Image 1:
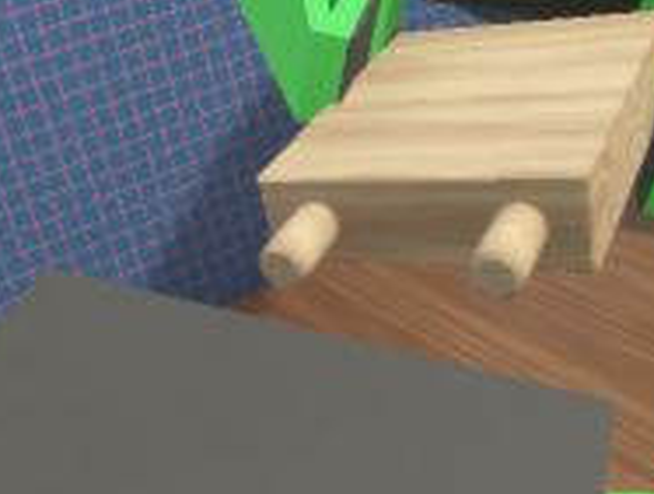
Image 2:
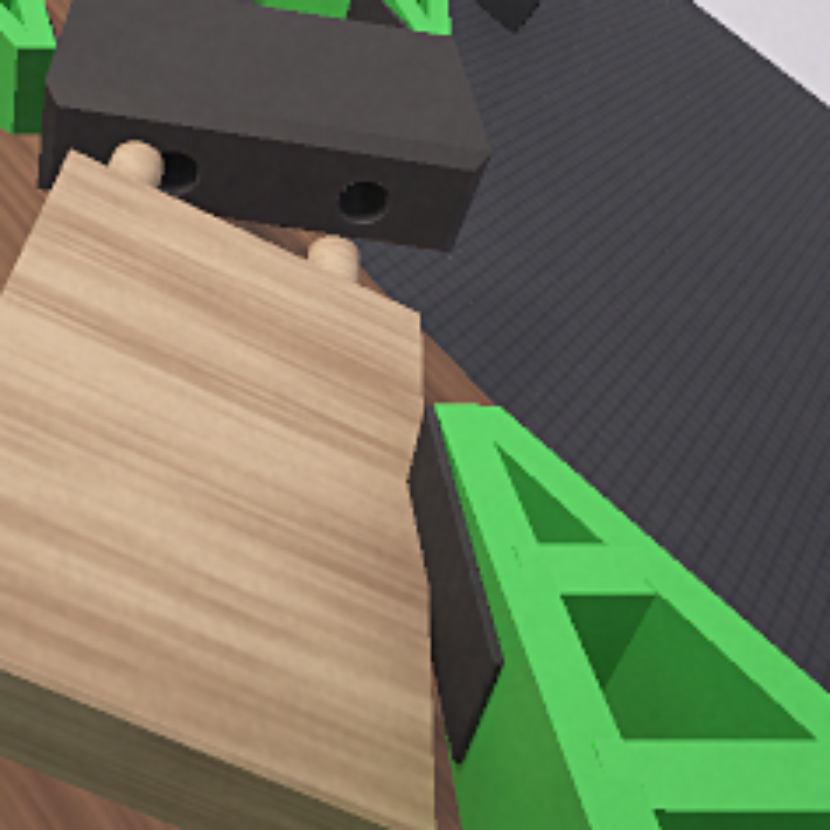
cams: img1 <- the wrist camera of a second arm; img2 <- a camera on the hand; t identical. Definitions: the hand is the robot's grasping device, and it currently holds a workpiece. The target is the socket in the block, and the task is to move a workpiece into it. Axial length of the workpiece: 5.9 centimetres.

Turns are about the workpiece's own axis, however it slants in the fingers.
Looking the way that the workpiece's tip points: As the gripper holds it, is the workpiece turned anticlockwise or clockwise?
clockwise
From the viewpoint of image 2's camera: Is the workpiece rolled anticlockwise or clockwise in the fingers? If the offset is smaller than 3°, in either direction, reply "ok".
clockwise
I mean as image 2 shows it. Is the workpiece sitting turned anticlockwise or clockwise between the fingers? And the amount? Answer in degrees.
23° clockwise
